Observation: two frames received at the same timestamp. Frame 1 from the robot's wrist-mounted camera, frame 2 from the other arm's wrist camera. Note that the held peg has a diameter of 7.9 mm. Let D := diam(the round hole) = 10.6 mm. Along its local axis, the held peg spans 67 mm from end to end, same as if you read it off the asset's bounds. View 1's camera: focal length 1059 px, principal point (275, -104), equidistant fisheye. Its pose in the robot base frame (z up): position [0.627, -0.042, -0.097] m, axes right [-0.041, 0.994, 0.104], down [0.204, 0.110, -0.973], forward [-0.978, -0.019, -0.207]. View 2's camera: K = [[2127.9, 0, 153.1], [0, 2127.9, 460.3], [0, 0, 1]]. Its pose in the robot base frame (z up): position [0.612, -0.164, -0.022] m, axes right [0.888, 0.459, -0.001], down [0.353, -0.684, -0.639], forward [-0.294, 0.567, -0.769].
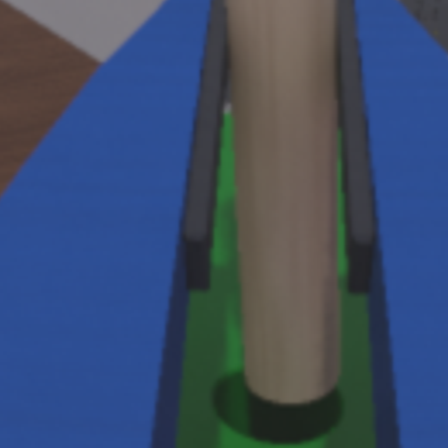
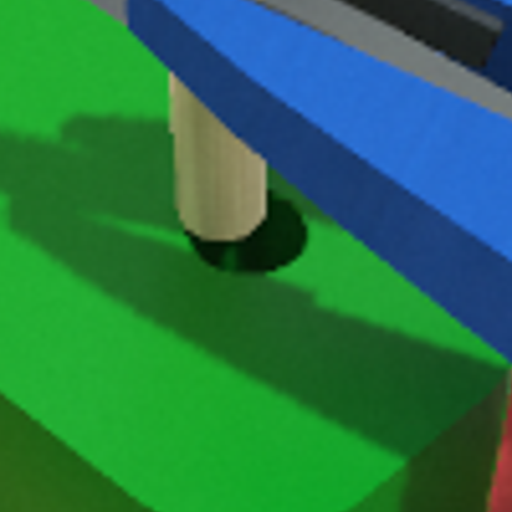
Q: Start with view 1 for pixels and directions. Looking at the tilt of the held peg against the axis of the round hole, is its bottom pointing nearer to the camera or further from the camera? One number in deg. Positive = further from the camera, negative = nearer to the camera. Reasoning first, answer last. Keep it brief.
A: If it were straight, the held peg would be seen about 52° from end-on
It's seen about 52° from end-on
Its upper end leans 52 - 52 = 0°
So: 0
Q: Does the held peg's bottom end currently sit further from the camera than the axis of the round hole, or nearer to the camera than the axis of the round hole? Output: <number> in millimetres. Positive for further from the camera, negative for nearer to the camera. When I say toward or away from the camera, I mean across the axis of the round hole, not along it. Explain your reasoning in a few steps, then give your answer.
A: View 1: bottom at (292, 374), round hole at (277, 401)
View 2: bottom at (221, 206), round hole at (247, 229)
Let g be the gap along the axis, d the offset away from view 1's camera, and s the offset to the right in view 1
s ≈ 0.9 mm
In view 1 it looks 2.5 mm out along the axis: 0.78 g + 0.63 d = 2.5
In view 2 it looks -2.4 mm across the axis (right is positive): -0.89 d + 0.45 s = -2.4
Solving: g = 0.7 mm, d = 3.2 mm
So: +3.2
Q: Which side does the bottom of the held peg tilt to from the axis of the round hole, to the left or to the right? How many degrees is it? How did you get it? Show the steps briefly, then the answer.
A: Bottom at (292, 374)
30 mm back along its center line: (282, 49)
If it were straight, that would be at (336, 50)
The difference has a component of 54.0 px to the left
At about 13.59 px/mm, that's 54.0 / 13.59 = 4.0 mm
Its upper end leans asin(4.0 / 30) = 8° that way, so its bottom points to the right
So: Right, 8 degrees
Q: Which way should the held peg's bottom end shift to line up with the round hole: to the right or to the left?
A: Left
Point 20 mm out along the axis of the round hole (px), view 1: (305, 195)
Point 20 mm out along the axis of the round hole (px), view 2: (255, 53)
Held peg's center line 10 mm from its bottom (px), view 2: (219, 131)
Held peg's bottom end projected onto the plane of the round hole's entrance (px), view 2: (221, 211)
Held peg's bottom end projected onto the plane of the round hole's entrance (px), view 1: (291, 380)
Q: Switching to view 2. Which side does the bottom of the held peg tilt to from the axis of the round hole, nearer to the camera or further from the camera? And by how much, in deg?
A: Further, 7 degrees
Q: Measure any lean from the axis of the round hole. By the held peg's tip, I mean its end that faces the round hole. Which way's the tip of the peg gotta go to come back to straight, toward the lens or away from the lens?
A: Toward
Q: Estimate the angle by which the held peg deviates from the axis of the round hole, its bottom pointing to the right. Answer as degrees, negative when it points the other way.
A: +2
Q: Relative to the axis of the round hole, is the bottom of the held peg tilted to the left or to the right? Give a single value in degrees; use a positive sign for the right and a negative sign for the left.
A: +2
